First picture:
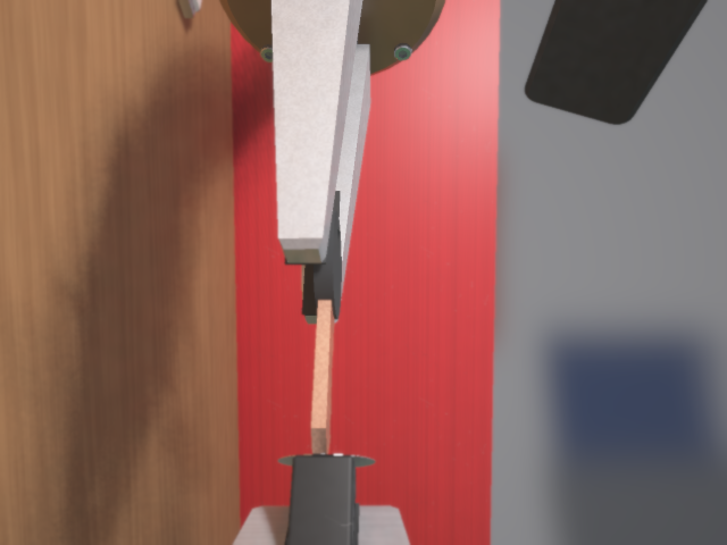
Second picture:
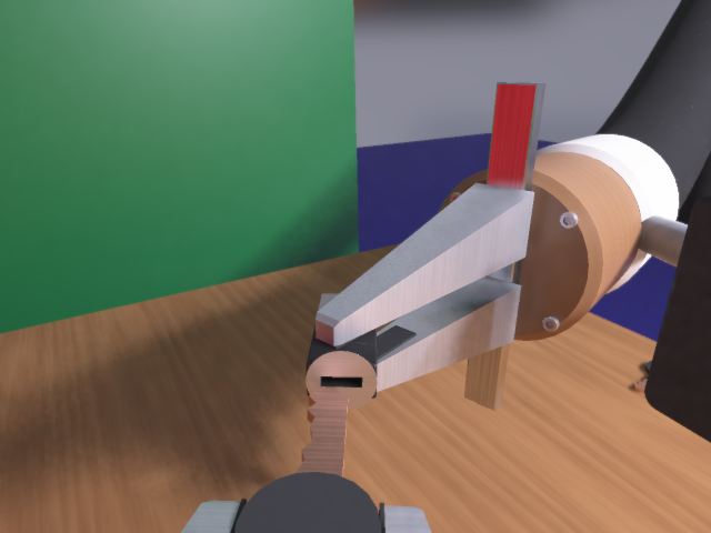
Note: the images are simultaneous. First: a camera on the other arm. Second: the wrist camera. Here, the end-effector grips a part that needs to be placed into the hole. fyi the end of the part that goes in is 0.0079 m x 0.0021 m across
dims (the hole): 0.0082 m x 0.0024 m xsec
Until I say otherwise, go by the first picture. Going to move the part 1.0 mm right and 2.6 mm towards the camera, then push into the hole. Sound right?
Yes. It's already straight, so go ahead.
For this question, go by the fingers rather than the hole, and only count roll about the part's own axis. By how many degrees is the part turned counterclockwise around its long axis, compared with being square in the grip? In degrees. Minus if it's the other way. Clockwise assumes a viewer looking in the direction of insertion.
0
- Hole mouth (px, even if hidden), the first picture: [327, 462]
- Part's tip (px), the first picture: [320, 454]
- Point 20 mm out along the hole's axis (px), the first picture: [332, 331]
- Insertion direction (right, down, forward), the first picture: [0.00, 0.88, -0.47]
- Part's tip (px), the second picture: [328, 391]
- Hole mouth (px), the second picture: [341, 381]
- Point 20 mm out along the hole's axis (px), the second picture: [334, 454]
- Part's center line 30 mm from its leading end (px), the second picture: [310, 520]
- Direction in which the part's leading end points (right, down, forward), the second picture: [0.01, -0.37, 0.93]
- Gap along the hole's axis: 1.5 mm
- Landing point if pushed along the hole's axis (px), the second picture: [328, 387]
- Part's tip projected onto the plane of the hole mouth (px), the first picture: [319, 464]
